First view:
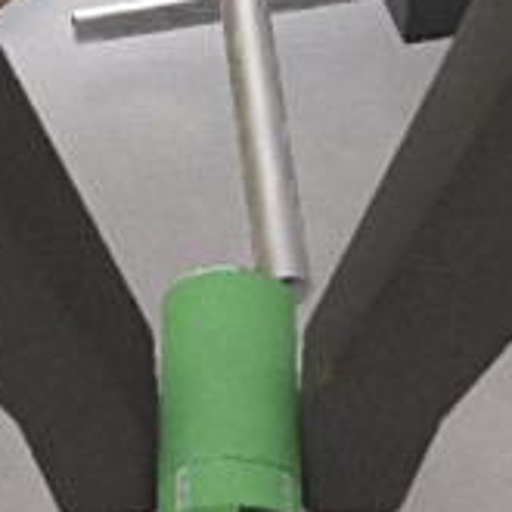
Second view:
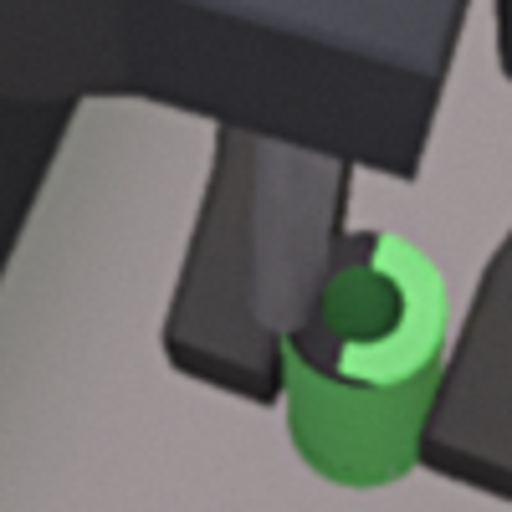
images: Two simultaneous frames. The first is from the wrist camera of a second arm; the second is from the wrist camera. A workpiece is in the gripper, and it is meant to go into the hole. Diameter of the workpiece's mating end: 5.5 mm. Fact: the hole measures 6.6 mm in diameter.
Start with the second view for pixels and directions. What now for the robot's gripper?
Tilt the workpiece's rear end 3° left and 7° away from the camera, pivoting on its tip. Shift the workpiece 6.2 mm right. Then guide it straight in.
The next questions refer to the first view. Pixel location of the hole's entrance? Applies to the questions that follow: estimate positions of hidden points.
[228, 299]
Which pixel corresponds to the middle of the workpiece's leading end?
[286, 297]
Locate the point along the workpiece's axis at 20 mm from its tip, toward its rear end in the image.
[264, 142]
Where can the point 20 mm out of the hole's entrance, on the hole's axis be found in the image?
[228, 130]
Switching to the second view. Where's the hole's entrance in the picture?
[363, 305]
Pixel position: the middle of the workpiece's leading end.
[283, 299]
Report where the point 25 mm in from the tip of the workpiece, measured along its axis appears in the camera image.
[295, 195]
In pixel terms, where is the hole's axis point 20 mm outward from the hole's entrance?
[365, 194]
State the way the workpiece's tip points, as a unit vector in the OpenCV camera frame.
[-0.06, 0.44, 0.90]
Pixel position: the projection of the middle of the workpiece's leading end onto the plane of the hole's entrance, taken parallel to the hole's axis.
[284, 308]
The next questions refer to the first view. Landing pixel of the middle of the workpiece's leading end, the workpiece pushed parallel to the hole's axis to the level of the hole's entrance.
[286, 312]
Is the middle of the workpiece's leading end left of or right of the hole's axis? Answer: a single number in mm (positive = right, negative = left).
5.6
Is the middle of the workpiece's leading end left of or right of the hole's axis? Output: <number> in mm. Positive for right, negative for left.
5.6
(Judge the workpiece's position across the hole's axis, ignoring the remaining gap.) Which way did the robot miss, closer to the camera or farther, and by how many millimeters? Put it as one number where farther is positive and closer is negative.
+2.7 mm
